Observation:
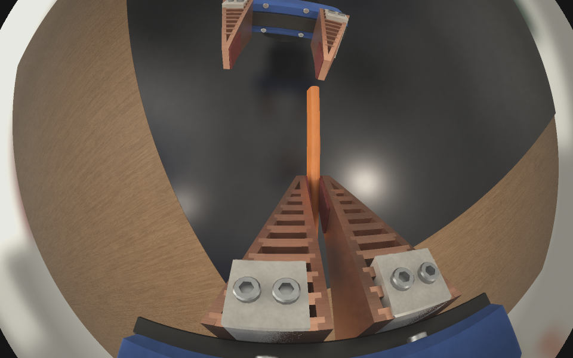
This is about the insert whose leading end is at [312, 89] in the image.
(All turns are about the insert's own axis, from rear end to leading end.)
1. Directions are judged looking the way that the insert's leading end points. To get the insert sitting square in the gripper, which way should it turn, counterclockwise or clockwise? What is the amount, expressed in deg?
14° counterclockwise
